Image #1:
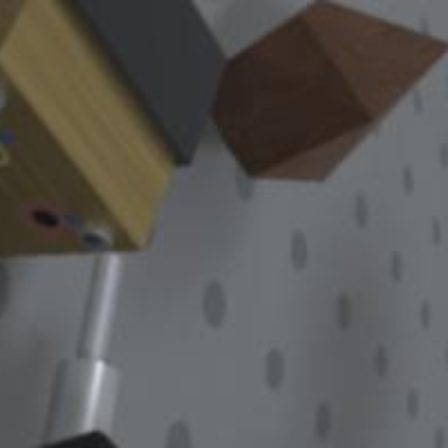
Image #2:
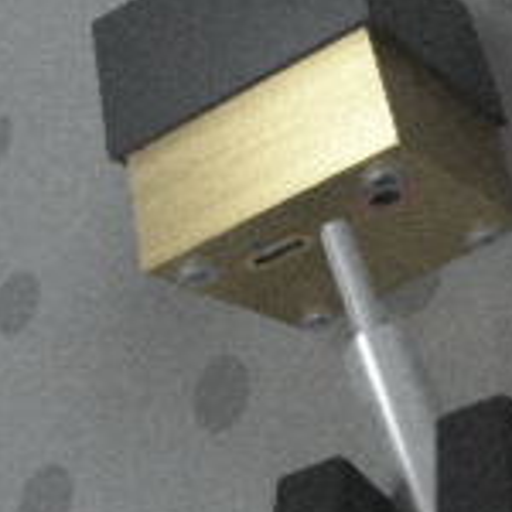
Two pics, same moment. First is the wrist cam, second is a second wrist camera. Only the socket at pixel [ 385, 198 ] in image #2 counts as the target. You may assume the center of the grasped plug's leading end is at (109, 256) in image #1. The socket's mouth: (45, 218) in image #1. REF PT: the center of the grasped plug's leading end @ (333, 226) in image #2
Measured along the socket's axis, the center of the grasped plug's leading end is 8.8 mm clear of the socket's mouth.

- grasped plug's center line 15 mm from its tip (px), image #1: (92, 350)
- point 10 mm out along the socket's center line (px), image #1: (22, 269)
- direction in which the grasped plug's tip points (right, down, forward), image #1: [0.17, -0.79, 0.59]
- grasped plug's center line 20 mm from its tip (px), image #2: (382, 360)
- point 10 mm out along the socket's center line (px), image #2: (402, 261)
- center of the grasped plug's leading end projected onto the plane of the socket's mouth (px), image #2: (319, 167)
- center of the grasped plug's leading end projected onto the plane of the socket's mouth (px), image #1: (128, 208)
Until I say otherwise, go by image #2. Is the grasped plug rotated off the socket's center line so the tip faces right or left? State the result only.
left
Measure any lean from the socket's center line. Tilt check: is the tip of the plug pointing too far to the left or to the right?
left
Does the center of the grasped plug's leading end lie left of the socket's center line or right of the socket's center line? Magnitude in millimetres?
7.8 mm left
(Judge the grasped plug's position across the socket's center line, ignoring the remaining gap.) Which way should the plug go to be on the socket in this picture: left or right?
right
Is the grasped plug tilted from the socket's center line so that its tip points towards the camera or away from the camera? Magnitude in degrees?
8° away
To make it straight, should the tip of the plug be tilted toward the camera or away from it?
The tip should be tilted 8° toward the camera.
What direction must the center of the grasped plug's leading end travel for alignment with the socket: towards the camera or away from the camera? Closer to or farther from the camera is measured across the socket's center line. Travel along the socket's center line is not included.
away
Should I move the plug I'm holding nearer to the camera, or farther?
I should move it farther.
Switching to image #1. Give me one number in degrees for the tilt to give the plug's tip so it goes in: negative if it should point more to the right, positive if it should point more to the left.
-10°
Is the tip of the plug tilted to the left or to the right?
The tip is tilted to the left.
